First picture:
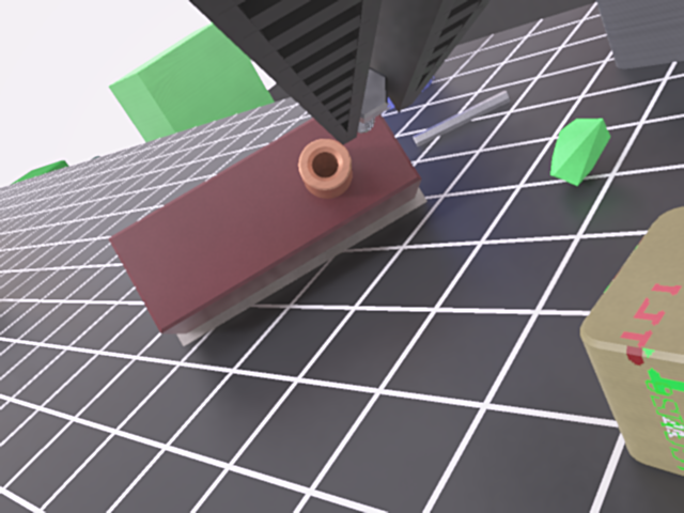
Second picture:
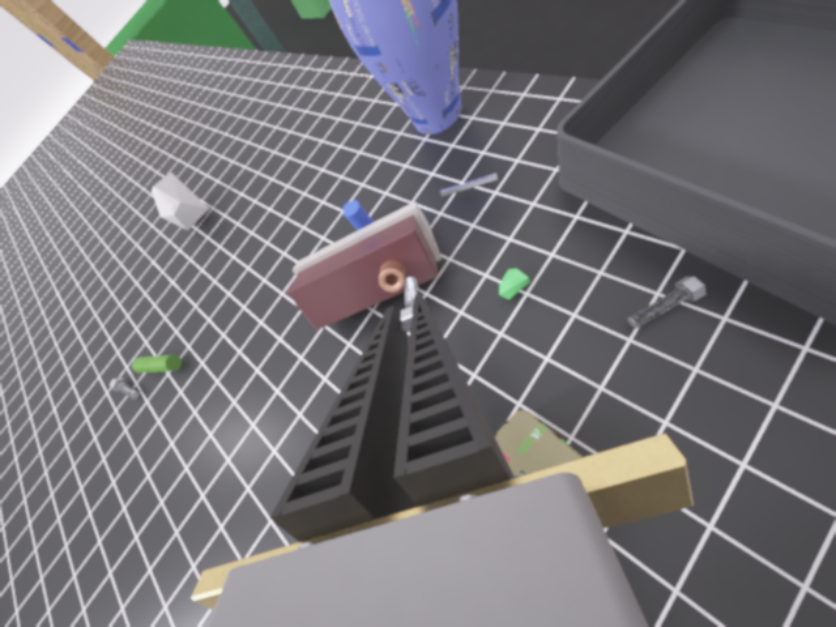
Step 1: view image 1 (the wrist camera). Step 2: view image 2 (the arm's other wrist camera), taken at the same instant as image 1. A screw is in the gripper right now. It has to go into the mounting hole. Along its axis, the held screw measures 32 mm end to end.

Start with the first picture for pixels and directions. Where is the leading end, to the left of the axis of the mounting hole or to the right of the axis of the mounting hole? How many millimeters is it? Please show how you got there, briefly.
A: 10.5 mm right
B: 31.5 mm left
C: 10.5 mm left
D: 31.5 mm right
Leading end at (362, 121), mounting hole at (324, 163)
Gap along the axis ≈ 13.4 mm
Pushed straight in, it lands at (362, 137)
Its miss has a component of 40.5 px right
Scale that way ≈ 3.85 px/mm
Offset = 40.5 / 3.85 = 10.5 mm
Answer: A
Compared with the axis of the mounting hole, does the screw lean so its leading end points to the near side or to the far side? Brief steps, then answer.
If it were straight, the screw would be seen about 18° from end-on
It's seen about 10° from end-on
Its back end leans 18 - 10 = 8° to the near side, so its leading end points to the far side
Answer: far side
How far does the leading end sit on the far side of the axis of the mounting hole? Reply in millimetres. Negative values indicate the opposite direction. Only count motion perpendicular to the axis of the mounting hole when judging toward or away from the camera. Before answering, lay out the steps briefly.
The first picture: leading end at (362, 121), mounting hole at (324, 163)
The second picture: leading end at (410, 282), mounting hole at (391, 281)
Let g be the gap along the axis, d the offset away from the first picture's camera, and s the offset to the right in the first picture
s ≈ 10.5 mm
In the first picture it looks 7.8 mm out along the axis: 0.25 g + 0.96 d - 0.11 s = 7.8
In the second picture it looks -0.5 mm out along the axis: 0.46 g - 0.88 d - 0.15 s = -0.5
Solving: g = 13.5 mm, d = 5.8 mm
Answer: 5.8
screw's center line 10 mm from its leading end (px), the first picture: (362, 112)
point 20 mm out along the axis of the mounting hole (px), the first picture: (319, 142)
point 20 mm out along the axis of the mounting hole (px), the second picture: (389, 299)
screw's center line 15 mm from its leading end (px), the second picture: (411, 300)
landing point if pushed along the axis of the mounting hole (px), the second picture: (410, 270)
